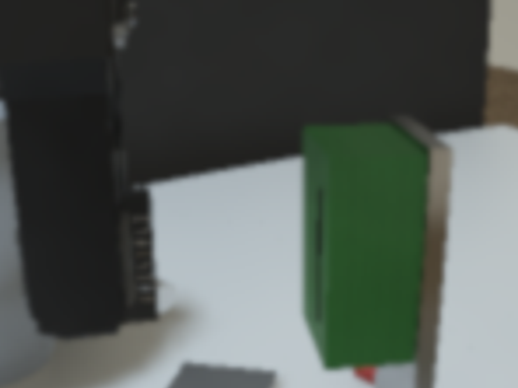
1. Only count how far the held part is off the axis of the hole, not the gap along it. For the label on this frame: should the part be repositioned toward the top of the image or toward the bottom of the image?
Bottom
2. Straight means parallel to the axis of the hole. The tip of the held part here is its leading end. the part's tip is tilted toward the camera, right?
no
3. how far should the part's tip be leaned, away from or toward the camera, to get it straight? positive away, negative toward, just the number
-8°
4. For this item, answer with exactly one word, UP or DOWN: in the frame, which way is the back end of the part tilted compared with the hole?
DOWN
